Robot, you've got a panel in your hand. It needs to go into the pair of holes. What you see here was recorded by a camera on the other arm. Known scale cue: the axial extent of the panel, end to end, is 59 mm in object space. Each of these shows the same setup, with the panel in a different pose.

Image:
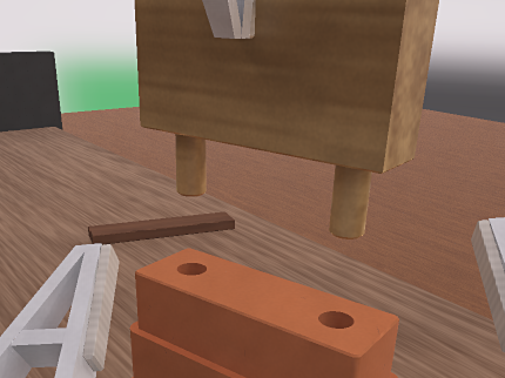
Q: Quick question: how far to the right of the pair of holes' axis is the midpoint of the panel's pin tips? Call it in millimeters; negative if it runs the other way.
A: 0.2

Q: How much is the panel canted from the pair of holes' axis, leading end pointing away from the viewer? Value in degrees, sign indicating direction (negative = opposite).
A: 0

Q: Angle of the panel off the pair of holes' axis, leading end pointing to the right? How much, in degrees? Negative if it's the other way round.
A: 0

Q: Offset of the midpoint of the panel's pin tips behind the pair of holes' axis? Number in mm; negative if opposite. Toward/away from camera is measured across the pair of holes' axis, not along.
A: 0.1

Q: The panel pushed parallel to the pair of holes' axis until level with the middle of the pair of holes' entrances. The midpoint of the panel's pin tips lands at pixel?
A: (258, 292)

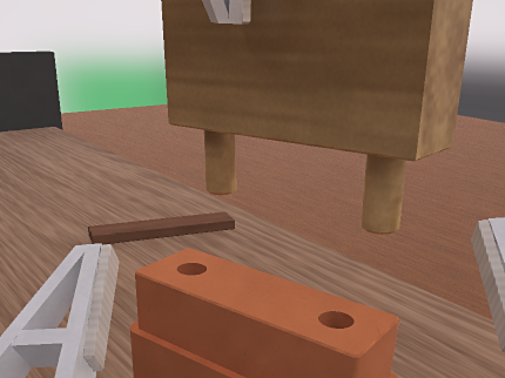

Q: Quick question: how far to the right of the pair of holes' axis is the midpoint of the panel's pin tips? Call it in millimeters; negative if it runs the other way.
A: 6.1

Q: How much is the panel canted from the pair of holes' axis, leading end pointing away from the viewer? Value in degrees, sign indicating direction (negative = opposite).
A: -1

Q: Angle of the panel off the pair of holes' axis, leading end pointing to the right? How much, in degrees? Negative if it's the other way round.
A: 2

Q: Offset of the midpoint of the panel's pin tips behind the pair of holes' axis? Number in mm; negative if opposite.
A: -3.9

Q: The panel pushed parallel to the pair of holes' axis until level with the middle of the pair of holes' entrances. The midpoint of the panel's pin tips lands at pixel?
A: (286, 302)

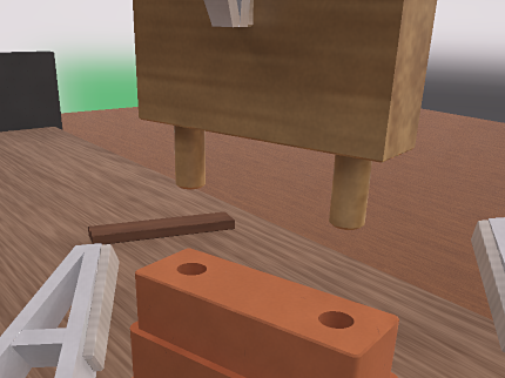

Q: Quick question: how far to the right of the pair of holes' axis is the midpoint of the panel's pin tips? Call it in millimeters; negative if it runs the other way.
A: 0.0

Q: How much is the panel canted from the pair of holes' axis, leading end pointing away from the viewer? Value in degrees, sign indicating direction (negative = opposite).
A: 0

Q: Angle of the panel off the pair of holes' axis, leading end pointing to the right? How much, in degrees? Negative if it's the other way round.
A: 0

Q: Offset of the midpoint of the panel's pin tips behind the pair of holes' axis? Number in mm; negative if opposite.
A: 0.0

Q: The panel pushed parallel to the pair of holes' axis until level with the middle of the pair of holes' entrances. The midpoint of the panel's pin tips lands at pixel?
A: (258, 292)

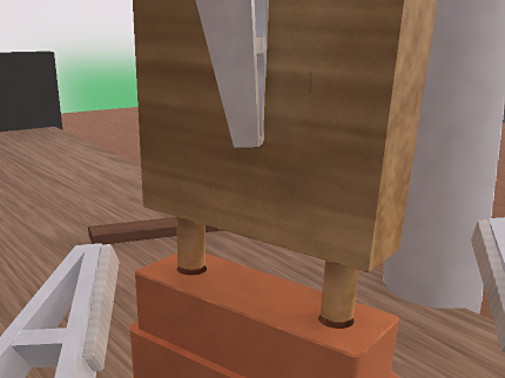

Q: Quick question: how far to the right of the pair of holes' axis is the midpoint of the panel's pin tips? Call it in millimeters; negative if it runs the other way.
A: 0.0

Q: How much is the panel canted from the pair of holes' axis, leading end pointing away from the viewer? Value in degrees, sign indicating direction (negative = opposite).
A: 0

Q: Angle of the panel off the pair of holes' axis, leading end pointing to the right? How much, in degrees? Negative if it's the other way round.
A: 0

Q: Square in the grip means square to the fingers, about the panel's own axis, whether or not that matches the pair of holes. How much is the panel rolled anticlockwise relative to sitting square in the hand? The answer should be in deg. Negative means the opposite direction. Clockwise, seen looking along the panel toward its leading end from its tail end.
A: -25

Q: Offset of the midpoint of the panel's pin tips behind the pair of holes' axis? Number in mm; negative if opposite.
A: -0.2

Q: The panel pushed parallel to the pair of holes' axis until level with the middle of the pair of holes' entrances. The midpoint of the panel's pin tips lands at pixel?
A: (258, 292)

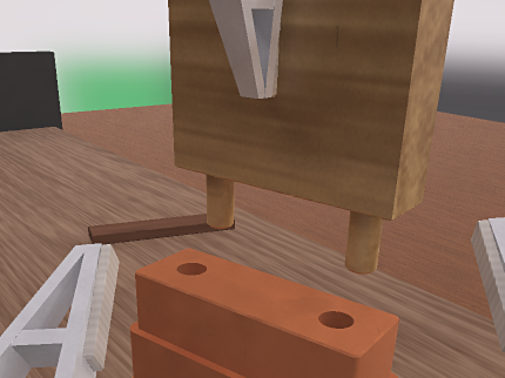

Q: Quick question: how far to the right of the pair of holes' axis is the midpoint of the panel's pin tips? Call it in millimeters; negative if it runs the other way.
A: 5.3

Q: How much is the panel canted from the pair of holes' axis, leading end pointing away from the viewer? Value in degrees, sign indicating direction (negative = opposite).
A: 1

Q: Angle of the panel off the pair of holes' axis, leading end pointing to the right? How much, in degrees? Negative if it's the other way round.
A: 1

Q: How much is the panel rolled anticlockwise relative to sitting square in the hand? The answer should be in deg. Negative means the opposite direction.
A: 0

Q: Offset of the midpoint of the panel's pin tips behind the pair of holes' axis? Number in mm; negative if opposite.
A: 8.7

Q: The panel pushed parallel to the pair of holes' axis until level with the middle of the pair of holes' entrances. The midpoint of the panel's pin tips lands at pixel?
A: (282, 276)

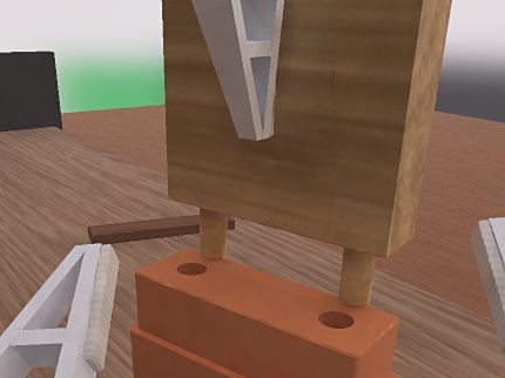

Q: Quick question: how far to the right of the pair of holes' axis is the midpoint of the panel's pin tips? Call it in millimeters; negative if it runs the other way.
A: 4.2

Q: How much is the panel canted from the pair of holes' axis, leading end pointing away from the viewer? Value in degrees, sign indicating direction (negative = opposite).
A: 0

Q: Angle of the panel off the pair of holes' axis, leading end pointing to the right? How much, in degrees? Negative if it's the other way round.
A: 0

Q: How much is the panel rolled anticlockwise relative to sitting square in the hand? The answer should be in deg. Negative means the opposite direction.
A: 0

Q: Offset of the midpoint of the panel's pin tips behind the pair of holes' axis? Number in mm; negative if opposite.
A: 7.4

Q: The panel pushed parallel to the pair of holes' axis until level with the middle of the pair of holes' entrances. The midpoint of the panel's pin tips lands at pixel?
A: (277, 278)

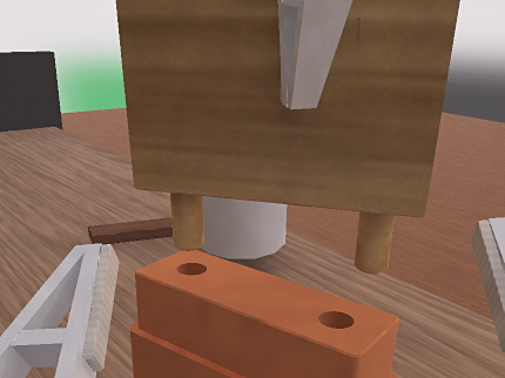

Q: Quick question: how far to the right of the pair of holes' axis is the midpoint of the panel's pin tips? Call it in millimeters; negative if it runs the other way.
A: 3.5

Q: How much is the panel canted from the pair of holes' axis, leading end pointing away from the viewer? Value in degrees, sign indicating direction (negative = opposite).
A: 4

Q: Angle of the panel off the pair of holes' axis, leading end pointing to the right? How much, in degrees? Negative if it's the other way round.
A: 1

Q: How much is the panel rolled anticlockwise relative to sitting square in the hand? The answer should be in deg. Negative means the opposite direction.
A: -31

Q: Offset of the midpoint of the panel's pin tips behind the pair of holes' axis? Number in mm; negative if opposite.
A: -2.3

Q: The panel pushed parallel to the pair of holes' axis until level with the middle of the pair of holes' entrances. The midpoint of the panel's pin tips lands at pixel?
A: (274, 297)
